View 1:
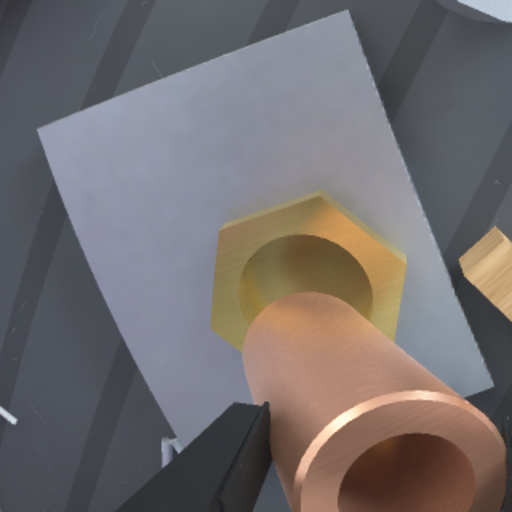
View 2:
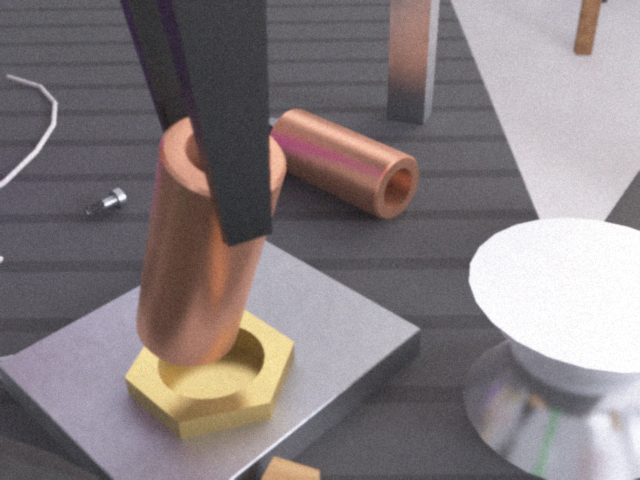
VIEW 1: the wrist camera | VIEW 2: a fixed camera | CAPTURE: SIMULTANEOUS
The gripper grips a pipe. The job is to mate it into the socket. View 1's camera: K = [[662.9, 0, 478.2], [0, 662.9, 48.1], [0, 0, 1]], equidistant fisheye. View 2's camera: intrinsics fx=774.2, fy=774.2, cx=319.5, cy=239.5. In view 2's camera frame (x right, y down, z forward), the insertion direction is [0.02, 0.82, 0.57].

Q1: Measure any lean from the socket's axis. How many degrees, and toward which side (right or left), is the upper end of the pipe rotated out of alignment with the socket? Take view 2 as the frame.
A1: 12.5° to the right

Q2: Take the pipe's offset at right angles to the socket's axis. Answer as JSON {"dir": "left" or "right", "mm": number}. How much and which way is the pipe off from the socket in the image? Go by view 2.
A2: {"dir": "left", "mm": 7.0}

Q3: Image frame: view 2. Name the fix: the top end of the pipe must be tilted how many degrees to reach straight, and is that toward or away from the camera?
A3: 14.5 degrees away from the camera

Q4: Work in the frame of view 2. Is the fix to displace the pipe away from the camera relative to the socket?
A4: Yes

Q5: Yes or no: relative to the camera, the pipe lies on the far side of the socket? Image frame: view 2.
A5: No
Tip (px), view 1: [309, 356]
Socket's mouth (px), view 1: [305, 299]
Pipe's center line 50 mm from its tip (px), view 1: [354, 421]
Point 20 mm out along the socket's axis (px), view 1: [297, 324]
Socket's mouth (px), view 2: [211, 359]
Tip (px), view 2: [187, 323]
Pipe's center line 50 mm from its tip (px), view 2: [207, 232]
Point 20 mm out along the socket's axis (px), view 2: [206, 320]
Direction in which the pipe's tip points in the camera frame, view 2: [-0.25, 0.67, 0.70]
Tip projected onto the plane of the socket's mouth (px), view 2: [194, 371]
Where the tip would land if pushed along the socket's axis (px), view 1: [317, 322]

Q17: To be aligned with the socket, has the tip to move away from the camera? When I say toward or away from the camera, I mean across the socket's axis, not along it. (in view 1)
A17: No

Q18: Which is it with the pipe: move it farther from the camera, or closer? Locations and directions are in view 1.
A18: Move it closer to the camera, 6.7 mm.
